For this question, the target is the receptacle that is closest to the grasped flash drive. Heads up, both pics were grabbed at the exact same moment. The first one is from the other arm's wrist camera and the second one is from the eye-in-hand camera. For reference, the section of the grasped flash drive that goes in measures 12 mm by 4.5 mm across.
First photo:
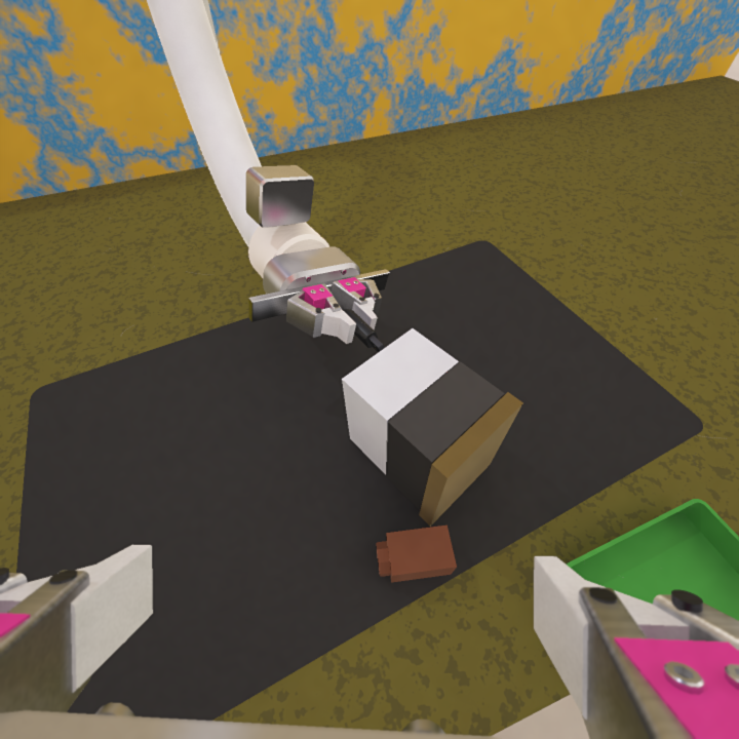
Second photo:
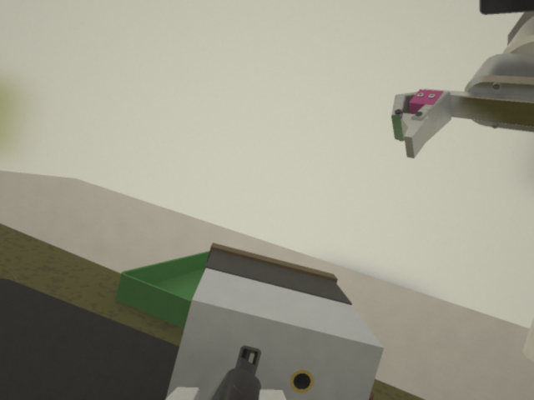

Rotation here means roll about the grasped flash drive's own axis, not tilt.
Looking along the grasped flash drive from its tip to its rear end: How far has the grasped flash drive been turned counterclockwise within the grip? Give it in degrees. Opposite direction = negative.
31
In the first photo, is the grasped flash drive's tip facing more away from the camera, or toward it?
toward
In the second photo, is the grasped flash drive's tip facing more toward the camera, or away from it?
away
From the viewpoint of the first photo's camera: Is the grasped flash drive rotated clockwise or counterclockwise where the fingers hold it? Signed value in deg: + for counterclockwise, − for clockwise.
31
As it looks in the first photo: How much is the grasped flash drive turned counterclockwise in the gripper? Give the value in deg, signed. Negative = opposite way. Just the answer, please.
31
